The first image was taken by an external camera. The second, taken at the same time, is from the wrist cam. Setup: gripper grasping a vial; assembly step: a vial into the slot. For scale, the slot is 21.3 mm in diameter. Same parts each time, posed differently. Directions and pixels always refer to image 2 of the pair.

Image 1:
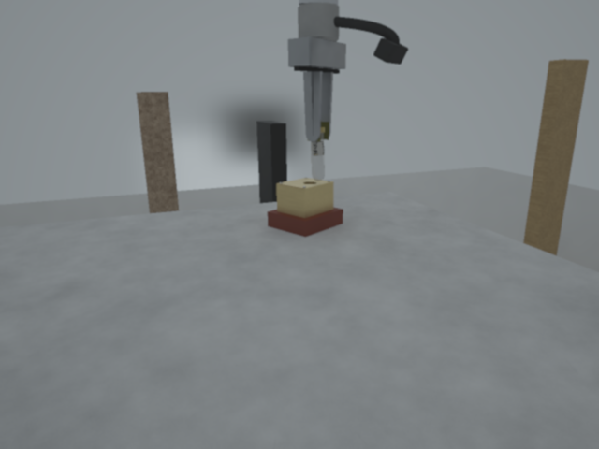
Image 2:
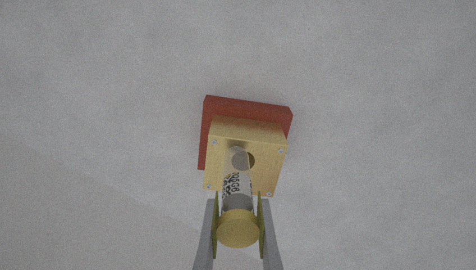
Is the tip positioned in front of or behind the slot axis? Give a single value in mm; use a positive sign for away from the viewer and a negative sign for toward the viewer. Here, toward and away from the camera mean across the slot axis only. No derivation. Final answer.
-12
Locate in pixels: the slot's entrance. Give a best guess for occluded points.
[243, 161]
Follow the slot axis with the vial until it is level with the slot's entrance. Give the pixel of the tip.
[236, 149]

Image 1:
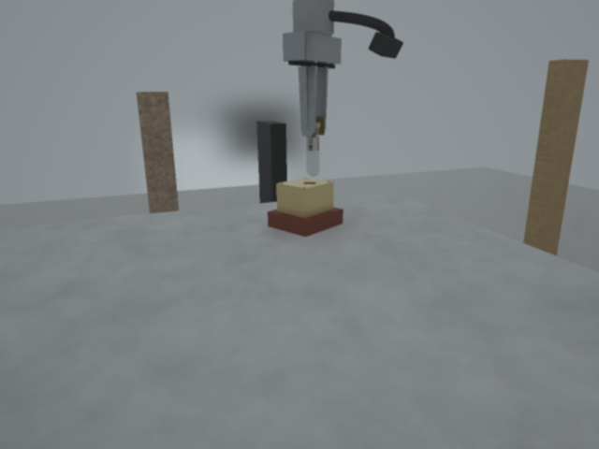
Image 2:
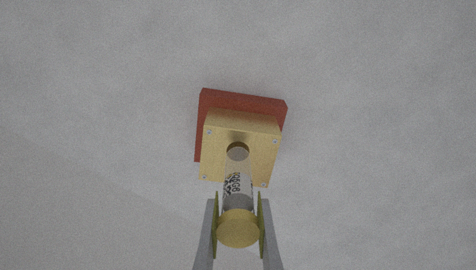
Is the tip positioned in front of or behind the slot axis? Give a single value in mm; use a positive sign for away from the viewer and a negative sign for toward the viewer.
-6
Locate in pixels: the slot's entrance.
[237, 151]
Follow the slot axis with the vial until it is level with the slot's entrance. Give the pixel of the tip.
[237, 145]

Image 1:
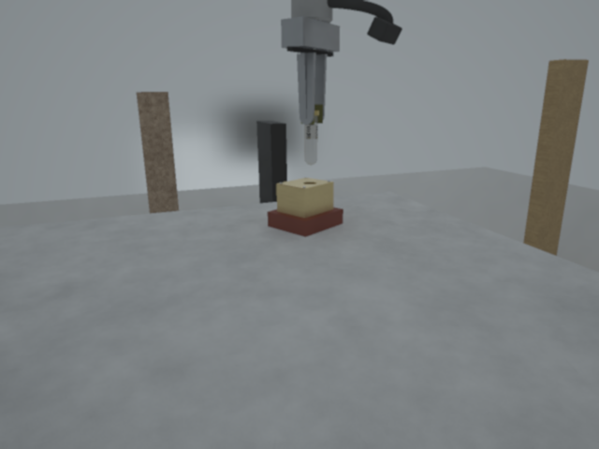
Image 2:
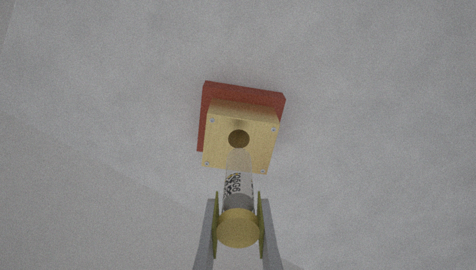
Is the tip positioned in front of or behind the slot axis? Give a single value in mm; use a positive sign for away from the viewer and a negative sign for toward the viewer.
-2
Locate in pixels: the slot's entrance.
[238, 139]
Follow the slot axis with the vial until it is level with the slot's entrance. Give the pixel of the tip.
[238, 137]

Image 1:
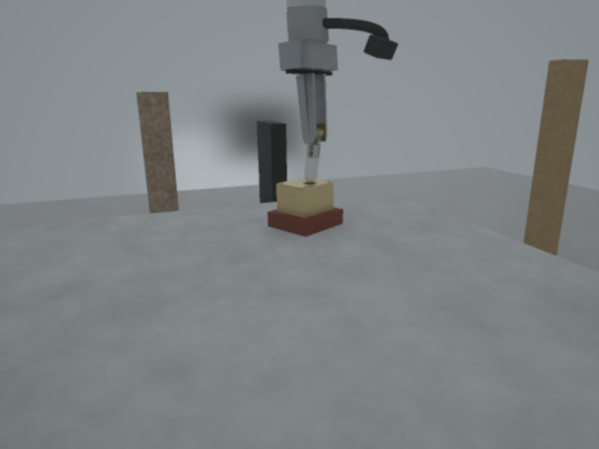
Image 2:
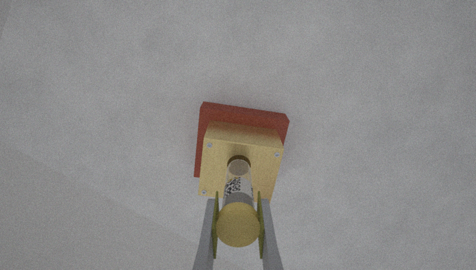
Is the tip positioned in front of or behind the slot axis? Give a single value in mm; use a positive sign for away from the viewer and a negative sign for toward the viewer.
0
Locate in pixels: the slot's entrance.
[238, 165]
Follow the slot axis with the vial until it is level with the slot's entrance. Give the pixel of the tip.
[238, 165]

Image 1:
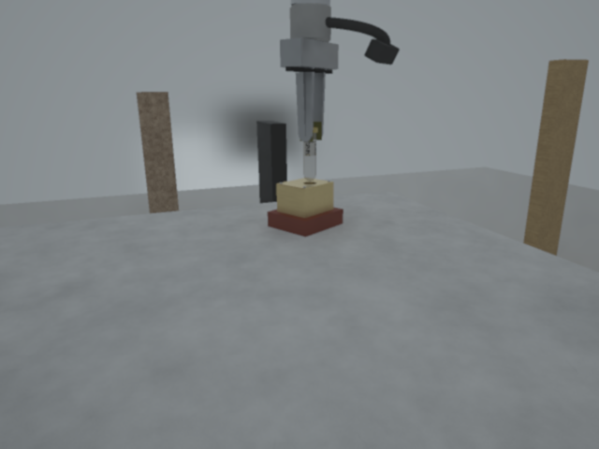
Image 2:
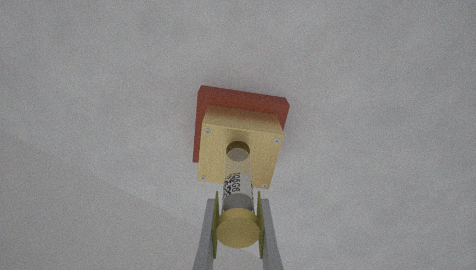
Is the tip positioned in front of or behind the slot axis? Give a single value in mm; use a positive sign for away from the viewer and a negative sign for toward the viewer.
0
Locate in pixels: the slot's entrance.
[238, 151]
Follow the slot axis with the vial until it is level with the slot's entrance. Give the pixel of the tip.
[238, 151]

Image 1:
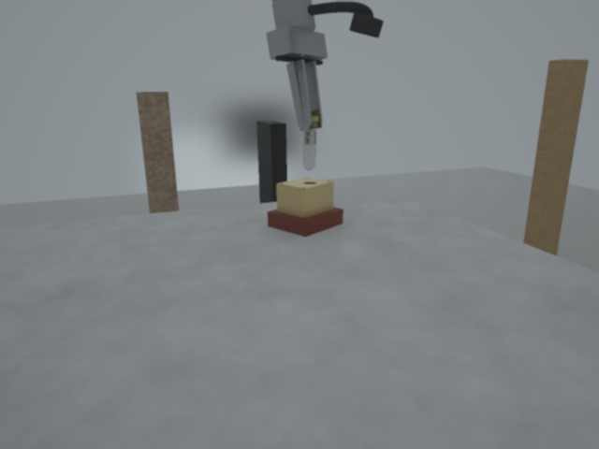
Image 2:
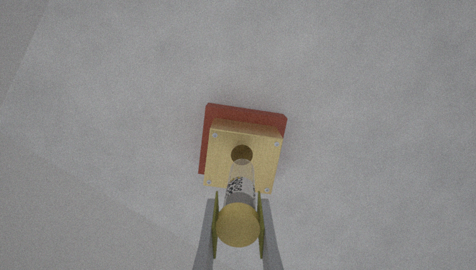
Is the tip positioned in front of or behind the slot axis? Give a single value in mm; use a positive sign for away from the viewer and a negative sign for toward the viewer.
2
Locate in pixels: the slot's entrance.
[241, 155]
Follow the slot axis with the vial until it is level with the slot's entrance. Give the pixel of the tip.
[242, 156]
